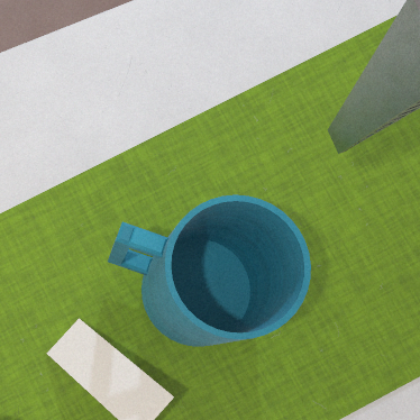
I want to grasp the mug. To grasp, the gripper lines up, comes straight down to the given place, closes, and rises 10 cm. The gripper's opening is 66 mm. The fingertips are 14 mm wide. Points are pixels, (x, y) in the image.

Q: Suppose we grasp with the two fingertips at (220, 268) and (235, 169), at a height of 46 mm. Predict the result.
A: It's held firmly, and lifts cleanly.
